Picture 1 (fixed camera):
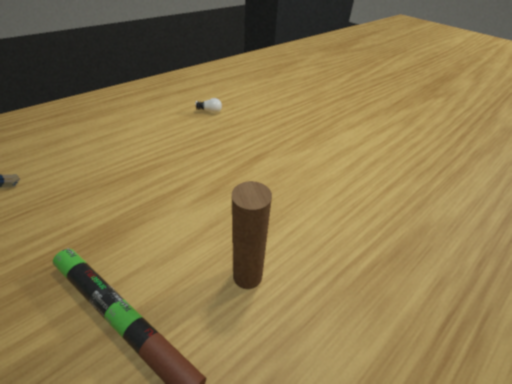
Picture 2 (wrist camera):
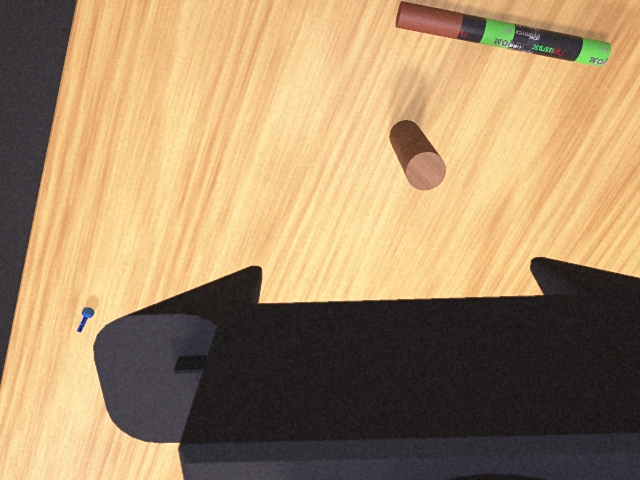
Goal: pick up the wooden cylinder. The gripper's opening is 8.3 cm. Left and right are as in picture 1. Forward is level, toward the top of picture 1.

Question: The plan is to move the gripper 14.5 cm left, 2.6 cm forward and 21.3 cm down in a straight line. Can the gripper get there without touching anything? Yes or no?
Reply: Yes
